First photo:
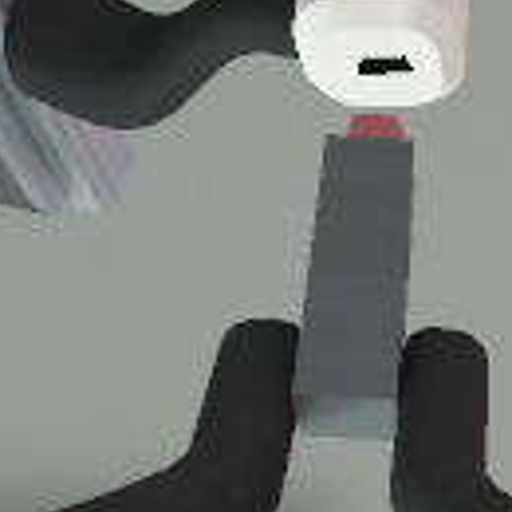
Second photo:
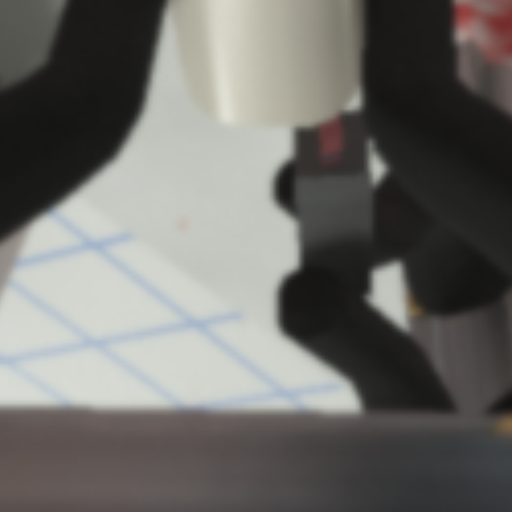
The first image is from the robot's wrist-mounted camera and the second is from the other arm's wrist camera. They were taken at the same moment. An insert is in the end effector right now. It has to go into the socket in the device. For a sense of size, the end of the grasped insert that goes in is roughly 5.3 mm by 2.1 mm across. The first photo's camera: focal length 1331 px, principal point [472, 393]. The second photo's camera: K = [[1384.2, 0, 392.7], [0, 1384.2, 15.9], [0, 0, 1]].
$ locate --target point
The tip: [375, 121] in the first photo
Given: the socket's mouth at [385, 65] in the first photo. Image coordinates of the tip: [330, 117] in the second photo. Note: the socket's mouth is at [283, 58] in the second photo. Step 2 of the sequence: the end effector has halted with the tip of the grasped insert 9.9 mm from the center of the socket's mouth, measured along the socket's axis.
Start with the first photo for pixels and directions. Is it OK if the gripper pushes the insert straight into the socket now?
Not yet. Twist the insert 7° counterclockwise, as seen from its back end. Move the insert 4.0 mm away from the camera. Then slide it straight in.
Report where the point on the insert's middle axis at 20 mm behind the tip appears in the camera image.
[357, 309]
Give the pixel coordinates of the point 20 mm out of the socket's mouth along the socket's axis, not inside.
[368, 237]
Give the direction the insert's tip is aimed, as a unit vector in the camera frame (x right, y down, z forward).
[0.05, -0.90, 0.44]
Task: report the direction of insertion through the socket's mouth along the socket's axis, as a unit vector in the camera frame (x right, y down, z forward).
[0.05, -0.90, 0.44]
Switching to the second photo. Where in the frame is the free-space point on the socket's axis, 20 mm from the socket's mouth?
[292, 174]
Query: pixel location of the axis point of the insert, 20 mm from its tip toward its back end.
[333, 221]
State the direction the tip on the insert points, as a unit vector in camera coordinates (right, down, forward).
[0.02, -0.62, -0.78]
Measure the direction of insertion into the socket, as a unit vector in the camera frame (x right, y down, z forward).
[0.02, -0.62, -0.78]
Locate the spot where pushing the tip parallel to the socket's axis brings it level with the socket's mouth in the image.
[327, 56]
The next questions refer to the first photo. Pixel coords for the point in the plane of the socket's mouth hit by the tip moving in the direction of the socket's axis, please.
[383, 37]
